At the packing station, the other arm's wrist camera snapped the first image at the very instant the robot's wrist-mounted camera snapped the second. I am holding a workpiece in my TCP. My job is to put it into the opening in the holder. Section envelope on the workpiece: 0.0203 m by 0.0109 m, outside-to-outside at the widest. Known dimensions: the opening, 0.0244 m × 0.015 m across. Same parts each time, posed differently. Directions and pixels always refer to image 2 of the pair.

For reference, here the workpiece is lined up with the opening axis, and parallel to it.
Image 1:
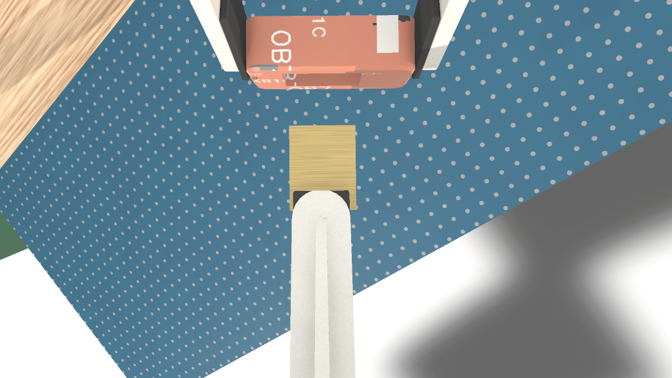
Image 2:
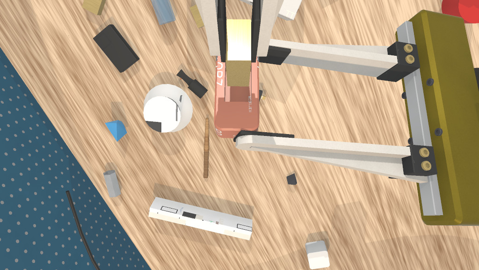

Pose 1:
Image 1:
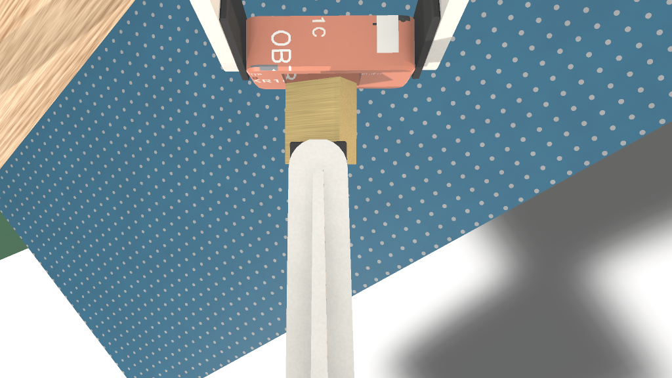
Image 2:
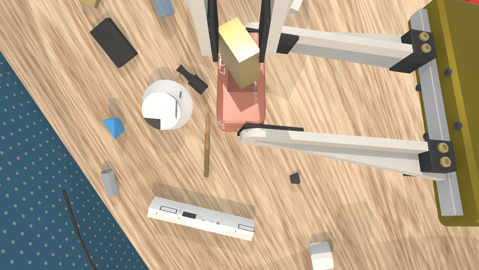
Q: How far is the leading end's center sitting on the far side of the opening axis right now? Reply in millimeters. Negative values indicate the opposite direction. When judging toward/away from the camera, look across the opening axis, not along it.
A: 0.4
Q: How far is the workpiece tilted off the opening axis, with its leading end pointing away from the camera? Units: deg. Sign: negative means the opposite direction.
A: -1
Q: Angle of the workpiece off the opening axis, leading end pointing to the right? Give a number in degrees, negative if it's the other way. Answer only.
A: 3
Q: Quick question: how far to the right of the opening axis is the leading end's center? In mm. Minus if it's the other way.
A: -1.2
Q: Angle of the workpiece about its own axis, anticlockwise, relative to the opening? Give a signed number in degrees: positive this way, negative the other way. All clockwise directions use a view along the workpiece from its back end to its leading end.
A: 31
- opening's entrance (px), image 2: (242,70)

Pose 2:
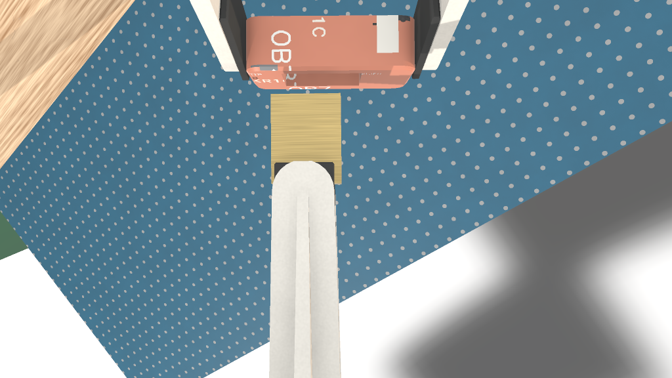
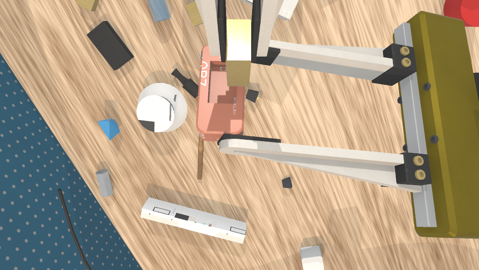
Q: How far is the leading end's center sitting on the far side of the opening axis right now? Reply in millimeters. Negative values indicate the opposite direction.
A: 3.8
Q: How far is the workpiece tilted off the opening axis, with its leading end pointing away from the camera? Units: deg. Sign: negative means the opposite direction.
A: 0
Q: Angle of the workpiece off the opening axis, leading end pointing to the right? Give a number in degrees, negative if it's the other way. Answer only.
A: 0
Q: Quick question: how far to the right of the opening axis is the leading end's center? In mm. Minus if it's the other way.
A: 8.3
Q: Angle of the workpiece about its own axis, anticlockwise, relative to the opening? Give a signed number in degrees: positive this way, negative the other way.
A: 1
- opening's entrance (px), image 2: (223,81)

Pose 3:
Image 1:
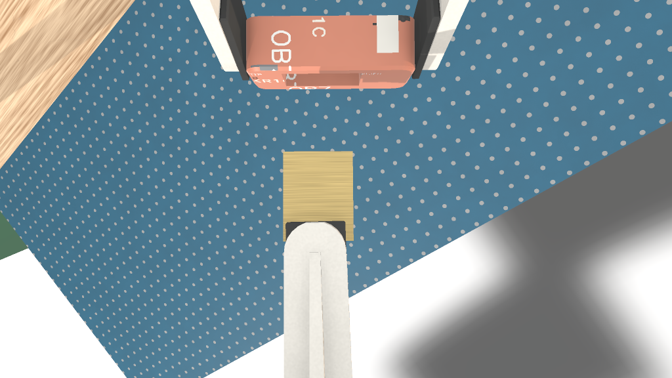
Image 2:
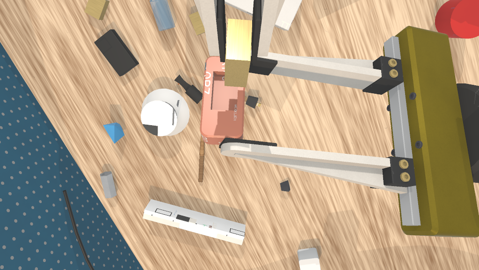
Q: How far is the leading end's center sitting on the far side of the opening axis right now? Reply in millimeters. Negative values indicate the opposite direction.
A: 0.7
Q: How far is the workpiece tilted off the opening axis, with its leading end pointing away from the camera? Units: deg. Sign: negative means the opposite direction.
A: 0
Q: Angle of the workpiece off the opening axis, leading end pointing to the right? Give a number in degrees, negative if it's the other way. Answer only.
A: -2
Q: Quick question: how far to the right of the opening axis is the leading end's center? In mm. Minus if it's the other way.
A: 6.7
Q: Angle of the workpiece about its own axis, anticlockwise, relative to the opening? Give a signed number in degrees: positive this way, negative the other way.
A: -1
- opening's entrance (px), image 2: (224,90)
